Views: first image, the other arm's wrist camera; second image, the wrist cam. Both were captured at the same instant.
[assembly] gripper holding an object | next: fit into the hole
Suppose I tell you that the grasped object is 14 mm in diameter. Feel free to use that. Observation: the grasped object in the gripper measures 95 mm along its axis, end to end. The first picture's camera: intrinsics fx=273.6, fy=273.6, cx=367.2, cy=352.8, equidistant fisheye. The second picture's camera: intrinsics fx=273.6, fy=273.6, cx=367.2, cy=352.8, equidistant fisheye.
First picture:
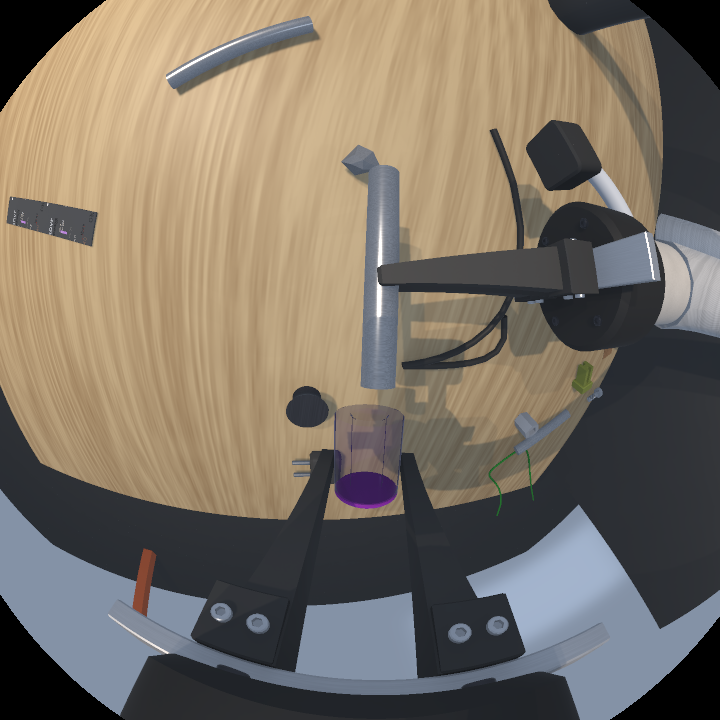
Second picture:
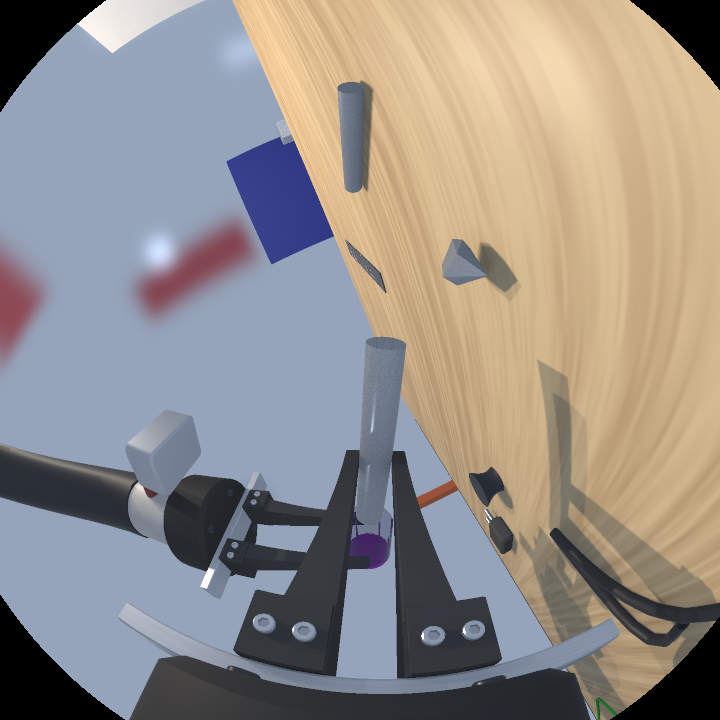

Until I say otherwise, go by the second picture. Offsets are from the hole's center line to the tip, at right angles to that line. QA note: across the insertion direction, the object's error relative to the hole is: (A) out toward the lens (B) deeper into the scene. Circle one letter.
A

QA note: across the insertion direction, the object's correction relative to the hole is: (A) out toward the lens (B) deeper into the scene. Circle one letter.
B

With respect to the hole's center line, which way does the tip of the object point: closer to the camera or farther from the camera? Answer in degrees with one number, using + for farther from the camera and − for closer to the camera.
0
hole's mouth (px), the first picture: (369, 414)
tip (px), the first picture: (377, 386)
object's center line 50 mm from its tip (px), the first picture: (382, 263)
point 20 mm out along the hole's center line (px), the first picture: (371, 365)
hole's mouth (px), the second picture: (367, 522)
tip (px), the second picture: (369, 514)
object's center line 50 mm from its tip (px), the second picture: (376, 445)
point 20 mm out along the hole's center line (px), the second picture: (367, 501)
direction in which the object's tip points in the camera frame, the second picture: [-0.06, 0.93, 0.35]
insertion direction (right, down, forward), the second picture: [0.01, 0.93, 0.36]
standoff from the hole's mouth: 11.6 mm
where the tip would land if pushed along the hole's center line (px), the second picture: (369, 526)
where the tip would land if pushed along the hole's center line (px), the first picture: (376, 413)
